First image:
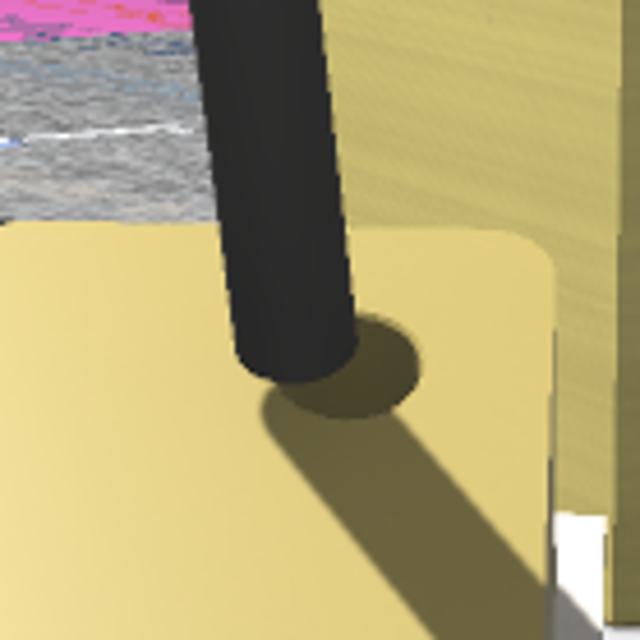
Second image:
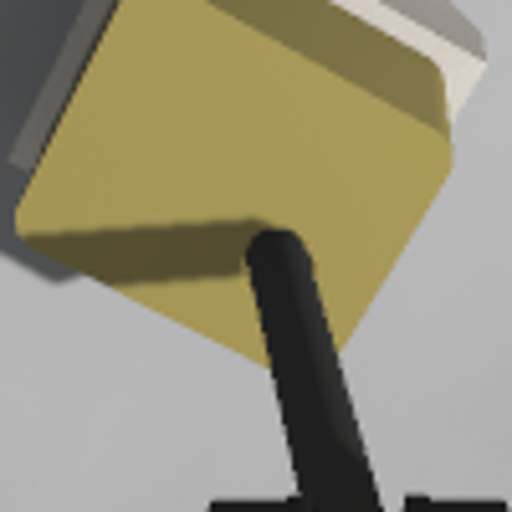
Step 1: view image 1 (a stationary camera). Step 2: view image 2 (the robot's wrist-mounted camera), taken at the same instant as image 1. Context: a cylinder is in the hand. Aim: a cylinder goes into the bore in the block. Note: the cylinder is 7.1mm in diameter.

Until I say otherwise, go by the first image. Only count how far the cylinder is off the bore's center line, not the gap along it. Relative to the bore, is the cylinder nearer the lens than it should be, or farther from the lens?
Nearer

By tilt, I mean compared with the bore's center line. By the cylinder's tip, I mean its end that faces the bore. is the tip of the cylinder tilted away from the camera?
no

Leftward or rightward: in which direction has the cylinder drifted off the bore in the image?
Leftward

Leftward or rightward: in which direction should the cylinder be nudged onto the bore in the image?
Rightward

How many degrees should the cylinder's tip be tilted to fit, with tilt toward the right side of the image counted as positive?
-3°

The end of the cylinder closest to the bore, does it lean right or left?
It leans right.
